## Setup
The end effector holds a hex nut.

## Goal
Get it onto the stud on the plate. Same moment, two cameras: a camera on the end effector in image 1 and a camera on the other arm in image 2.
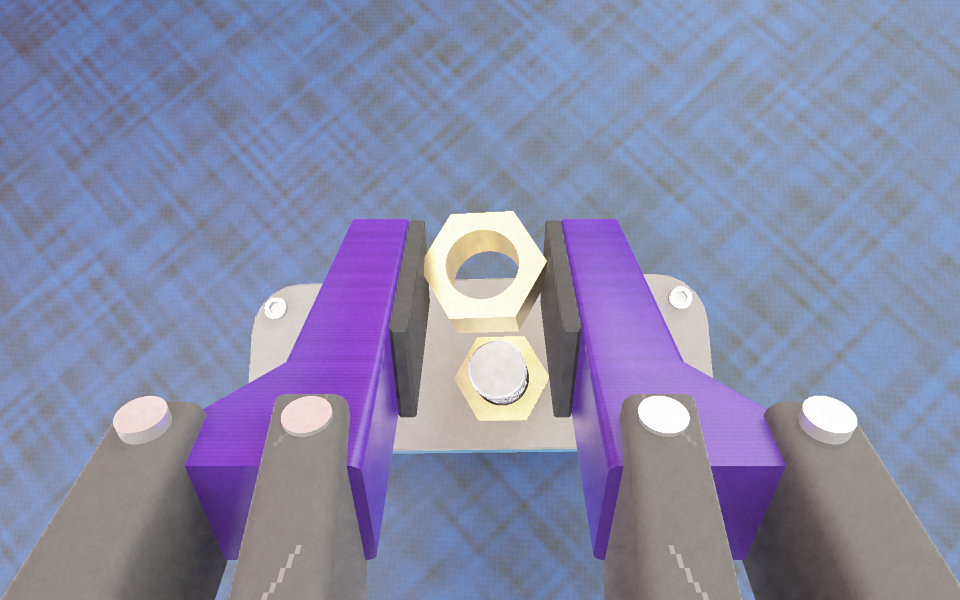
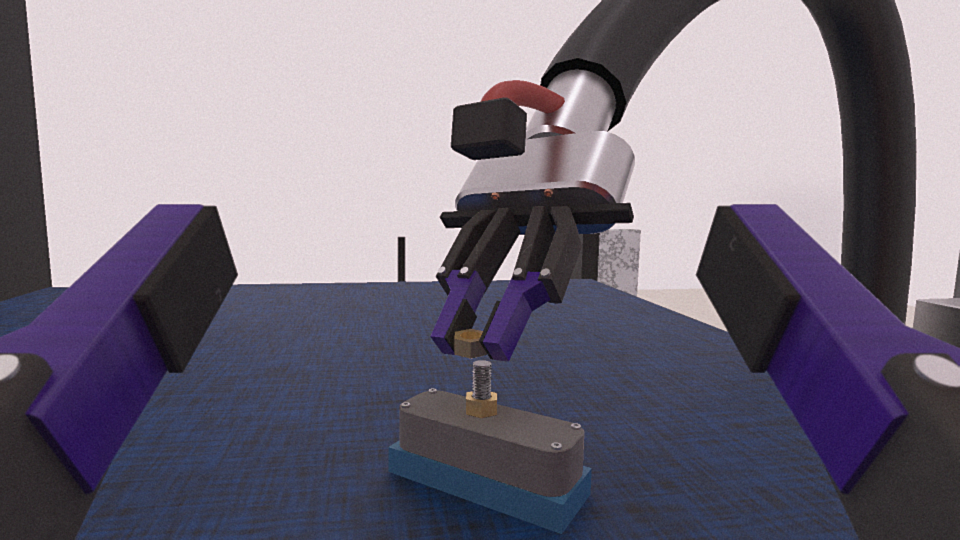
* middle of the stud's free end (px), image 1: [496, 368]
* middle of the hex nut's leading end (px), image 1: [488, 282]
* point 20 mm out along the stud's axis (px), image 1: [489, 354]
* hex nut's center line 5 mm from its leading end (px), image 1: [484, 272]
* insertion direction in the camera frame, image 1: [0.07, 0.21, 0.98]
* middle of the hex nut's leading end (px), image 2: [471, 351]
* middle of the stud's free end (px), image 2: [482, 363]
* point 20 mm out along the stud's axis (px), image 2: [482, 325]
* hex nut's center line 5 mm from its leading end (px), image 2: [471, 341]
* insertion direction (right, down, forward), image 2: [-0.01, 0.99, 0.14]
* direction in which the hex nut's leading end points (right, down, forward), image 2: [0.00, 0.97, 0.24]
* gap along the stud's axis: 9.5 mm
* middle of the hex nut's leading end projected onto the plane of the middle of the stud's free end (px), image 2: [470, 369]
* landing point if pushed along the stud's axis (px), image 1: [491, 295]

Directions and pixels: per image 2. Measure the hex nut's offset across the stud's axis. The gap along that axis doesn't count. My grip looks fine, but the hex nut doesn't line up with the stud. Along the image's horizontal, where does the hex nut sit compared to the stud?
To the left of it.

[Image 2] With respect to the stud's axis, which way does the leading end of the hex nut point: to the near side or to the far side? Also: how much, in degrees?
6 degrees to the far side

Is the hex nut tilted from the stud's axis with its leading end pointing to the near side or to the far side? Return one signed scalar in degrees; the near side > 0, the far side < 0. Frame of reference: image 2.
-6

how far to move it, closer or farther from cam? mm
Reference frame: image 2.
farther, 11.1 mm

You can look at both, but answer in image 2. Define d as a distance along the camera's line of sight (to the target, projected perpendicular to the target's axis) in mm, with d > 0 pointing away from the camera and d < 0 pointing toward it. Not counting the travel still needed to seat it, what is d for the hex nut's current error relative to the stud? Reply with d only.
-11.1

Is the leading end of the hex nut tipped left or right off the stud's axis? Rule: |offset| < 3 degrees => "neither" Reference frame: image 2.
neither
